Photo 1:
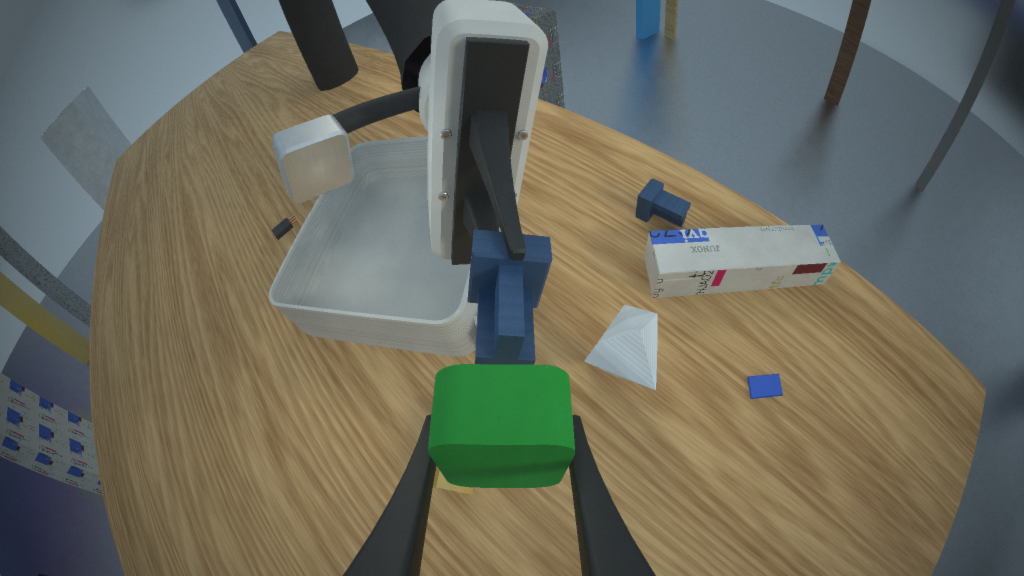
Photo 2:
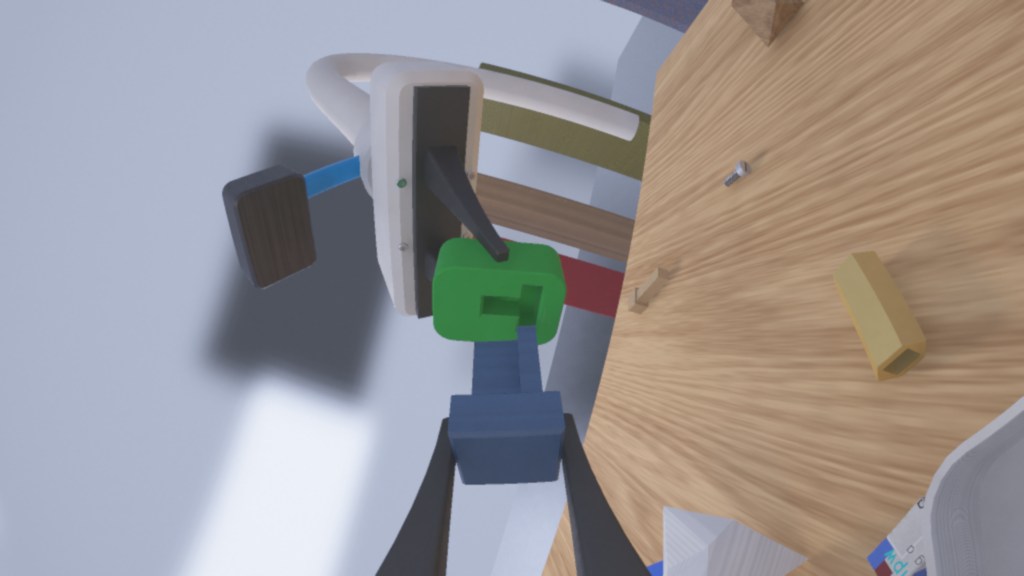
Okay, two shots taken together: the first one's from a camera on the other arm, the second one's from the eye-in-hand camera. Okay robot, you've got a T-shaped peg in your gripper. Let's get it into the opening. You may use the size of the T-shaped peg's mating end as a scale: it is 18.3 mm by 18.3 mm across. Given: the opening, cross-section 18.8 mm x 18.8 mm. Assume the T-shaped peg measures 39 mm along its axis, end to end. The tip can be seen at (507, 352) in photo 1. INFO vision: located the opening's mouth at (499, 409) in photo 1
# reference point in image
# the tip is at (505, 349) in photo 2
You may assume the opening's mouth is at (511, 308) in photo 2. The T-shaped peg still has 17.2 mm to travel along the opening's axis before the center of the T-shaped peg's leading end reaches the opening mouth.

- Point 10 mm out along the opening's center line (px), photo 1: (500, 377)
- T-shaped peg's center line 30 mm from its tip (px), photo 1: (507, 276)
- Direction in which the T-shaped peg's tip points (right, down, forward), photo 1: [0.01, 0.77, -0.64]
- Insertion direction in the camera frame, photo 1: [0.00, 0.77, -0.64]
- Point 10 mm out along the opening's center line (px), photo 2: (511, 328)
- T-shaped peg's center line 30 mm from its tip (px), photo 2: (507, 431)
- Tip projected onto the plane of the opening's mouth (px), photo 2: (504, 313)
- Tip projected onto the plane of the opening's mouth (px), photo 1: (507, 406)
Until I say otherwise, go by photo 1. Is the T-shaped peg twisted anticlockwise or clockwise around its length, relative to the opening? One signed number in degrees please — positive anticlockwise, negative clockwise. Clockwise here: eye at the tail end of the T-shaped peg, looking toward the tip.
8
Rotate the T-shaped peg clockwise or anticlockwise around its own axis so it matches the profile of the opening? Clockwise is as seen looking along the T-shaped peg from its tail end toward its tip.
Clockwise
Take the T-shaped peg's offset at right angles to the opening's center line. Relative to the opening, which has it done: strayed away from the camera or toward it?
toward
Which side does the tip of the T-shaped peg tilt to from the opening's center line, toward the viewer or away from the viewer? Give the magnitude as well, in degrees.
0°
